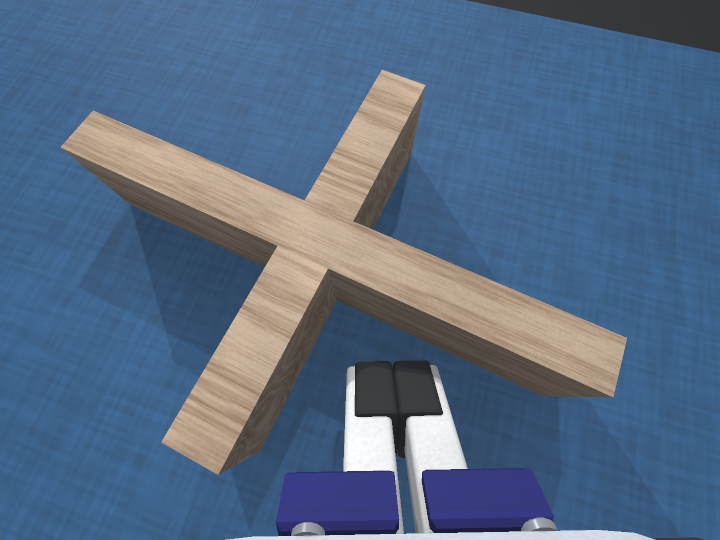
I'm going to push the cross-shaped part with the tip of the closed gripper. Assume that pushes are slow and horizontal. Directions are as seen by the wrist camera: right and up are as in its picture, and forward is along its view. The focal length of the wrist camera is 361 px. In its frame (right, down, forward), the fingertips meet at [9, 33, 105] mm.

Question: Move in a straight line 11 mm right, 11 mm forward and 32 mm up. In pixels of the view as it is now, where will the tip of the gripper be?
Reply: [422, 271]

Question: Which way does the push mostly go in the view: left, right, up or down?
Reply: up

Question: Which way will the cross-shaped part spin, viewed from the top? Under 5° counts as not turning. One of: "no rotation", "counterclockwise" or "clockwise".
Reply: counterclockwise
